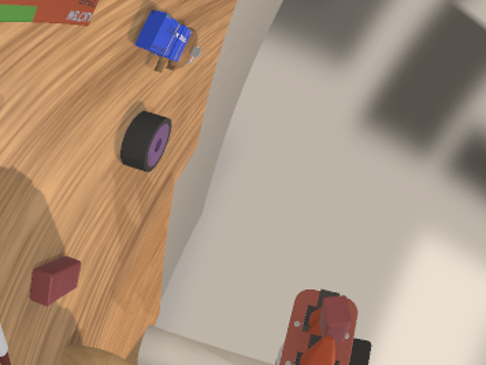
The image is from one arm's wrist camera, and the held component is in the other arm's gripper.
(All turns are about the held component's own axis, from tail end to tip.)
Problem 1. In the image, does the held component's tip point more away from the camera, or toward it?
Toward
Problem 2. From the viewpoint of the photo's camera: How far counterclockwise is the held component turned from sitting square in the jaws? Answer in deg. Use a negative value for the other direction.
20
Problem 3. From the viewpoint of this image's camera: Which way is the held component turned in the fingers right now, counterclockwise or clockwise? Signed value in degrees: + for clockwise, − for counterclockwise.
-20
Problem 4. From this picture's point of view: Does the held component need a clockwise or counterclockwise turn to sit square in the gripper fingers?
Clockwise
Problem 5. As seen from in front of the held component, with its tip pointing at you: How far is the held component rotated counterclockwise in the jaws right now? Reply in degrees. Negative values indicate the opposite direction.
20
